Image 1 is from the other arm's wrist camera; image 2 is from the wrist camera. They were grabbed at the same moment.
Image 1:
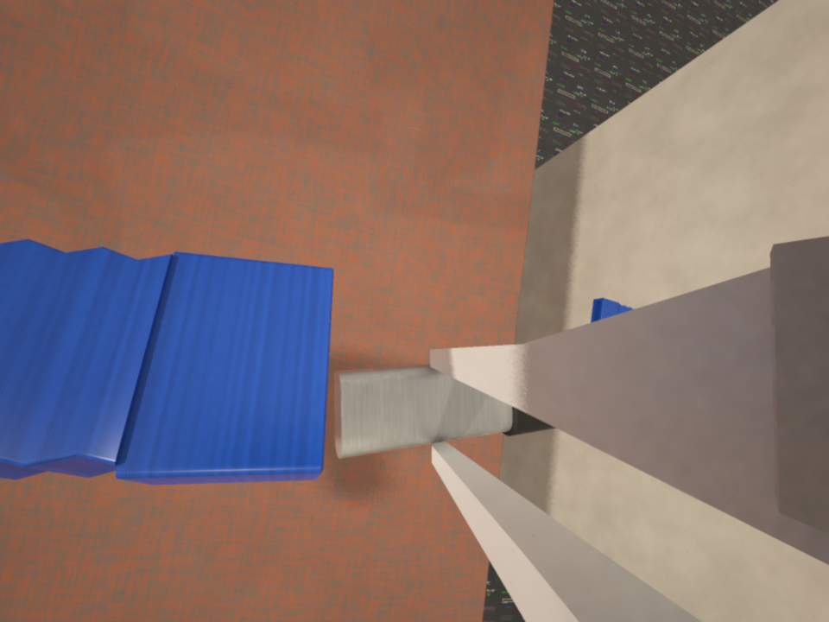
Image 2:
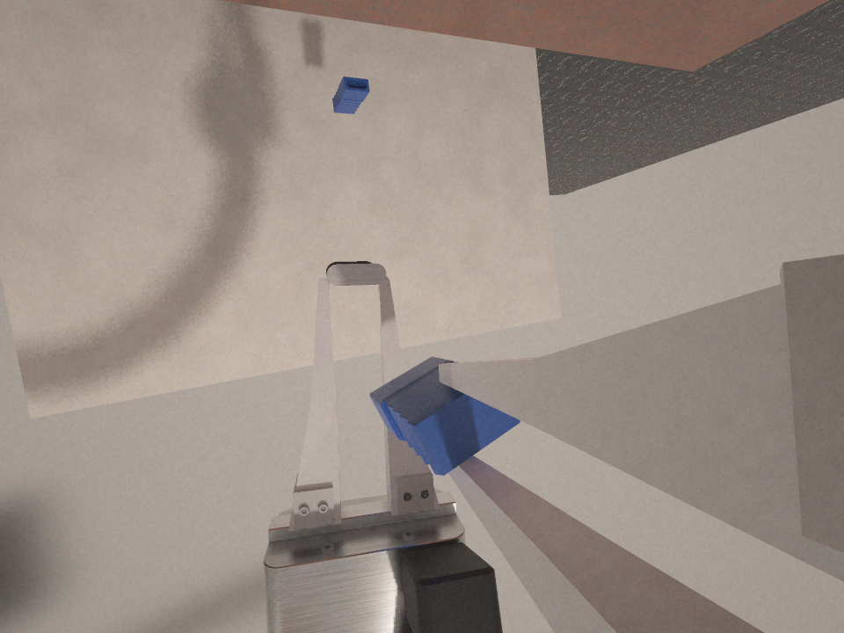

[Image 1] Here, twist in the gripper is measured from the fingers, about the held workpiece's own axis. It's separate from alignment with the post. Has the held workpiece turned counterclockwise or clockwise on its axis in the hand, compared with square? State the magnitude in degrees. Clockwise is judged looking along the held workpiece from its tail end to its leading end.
counterclockwise, 24.9 degrees
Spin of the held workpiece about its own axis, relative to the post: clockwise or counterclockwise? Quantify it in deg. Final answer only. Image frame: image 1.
counterclockwise, 24.9 degrees
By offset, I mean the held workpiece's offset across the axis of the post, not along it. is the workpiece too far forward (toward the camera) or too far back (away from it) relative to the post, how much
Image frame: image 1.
too far forward, 48 mm
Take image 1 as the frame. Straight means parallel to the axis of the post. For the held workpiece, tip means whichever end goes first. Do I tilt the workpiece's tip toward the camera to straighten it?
No.
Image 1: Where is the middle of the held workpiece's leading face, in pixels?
(325, 372)
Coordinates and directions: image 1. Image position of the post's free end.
(337, 414)
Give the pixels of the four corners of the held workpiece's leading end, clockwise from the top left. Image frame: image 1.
(334, 265), (323, 472), (316, 480), (327, 307)
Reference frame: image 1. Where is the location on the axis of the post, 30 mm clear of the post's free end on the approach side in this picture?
(213, 428)
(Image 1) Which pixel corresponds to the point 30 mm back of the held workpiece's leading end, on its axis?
(96, 363)
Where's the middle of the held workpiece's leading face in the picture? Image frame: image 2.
(410, 390)
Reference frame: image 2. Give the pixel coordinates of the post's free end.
(356, 274)
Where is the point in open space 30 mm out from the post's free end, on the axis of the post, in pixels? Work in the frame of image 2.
(361, 276)
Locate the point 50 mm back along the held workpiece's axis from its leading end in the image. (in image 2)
(458, 416)
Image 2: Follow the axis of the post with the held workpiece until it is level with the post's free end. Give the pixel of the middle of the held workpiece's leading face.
(405, 382)
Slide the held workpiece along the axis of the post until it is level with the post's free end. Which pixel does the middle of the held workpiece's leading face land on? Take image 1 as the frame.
(396, 367)
